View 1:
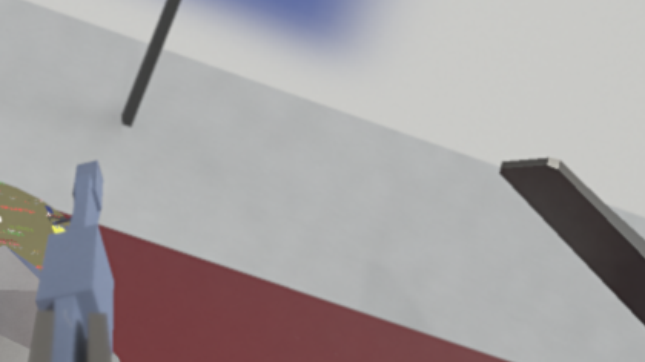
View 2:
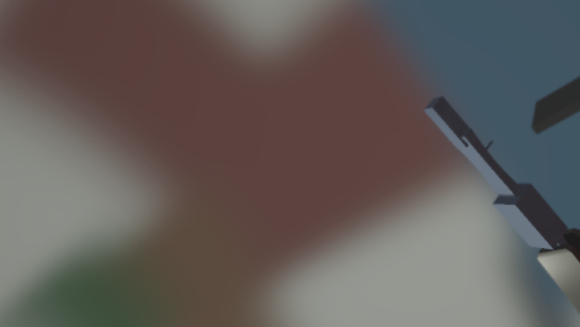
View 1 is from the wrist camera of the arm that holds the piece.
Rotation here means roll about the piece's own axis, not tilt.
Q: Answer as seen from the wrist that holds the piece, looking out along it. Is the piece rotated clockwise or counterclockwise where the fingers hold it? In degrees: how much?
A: counterclockwise, 17°
